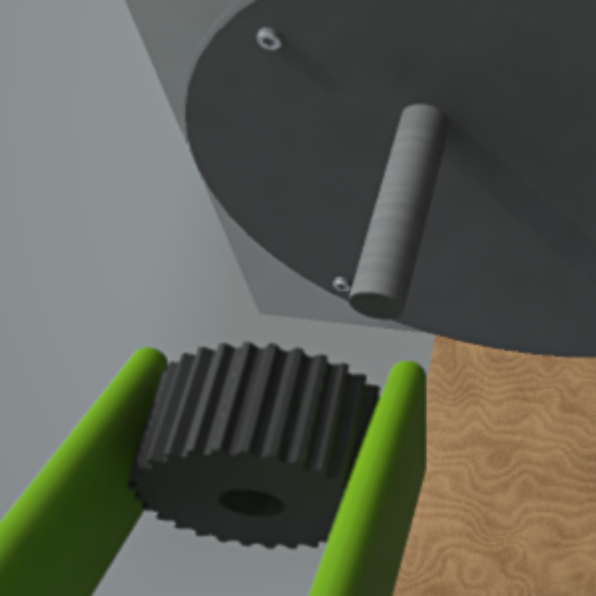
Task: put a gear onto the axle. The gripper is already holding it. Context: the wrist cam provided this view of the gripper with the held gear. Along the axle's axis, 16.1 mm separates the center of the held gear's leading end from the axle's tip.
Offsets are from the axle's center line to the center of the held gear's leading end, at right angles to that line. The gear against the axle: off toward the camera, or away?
away

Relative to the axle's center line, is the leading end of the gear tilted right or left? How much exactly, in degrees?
left, 3°

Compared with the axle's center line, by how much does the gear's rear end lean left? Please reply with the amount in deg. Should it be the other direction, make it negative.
-3

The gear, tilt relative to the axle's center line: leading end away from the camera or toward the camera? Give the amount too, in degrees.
away, 5°

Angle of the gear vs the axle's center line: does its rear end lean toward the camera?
yes

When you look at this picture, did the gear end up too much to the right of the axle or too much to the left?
left
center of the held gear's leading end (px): [278, 400]
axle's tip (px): [375, 306]
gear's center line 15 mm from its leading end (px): [254, 493]
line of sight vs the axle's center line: 63°
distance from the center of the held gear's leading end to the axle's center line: 12.6 mm
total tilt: 5°
